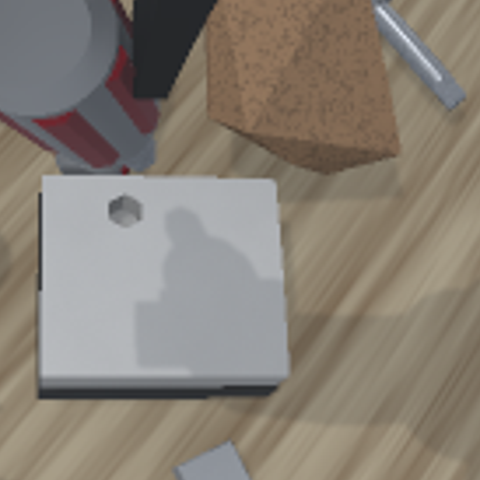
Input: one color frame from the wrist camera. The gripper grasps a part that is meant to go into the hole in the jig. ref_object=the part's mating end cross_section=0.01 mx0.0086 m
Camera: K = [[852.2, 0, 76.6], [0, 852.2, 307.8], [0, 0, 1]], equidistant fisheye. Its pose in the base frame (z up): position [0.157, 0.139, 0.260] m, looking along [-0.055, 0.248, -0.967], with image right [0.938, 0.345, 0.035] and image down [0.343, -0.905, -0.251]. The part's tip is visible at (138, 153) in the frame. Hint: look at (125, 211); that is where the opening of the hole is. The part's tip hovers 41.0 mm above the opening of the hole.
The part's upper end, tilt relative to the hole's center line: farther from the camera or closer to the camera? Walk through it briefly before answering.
Tip at (138, 153)
50 mm back along its center line: (99, 108)
If it were straight, that would be at (165, 43)
The difference has a component of 69.7 px closer to the camera
At about 4.54 px/mm, that's 69.7 / 4.54 = 15.4 mm
Its upper end leans asin(15.4 / 50) = 18° that way, so its tip points farther from the camera
Final answer: Closer

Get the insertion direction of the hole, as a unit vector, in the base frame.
[0.00, 0.00, -1.00]

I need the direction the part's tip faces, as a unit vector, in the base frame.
[0.14, 0.32, -0.93]

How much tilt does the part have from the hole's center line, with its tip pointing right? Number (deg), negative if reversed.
10

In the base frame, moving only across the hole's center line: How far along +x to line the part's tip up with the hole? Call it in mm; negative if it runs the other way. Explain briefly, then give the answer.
Move right ≈ 0.2 mm, along [0.99, 0.11, 0.00]
Move farther from the camera ≈ 0.8 mm, along [-0.11, 0.99, 0.00]
x: 0.2 × 0.99 + 0.8 × -0.11 = 0.1 mm
Final answer: 0.1

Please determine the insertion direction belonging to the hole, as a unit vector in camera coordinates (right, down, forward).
[-0.04, 0.25, 0.97]

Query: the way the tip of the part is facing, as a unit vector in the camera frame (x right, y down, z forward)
[0.21, -0.01, 0.98]

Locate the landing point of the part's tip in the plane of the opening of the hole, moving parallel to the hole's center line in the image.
(124, 213)

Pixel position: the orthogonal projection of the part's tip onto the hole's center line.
(140, 150)
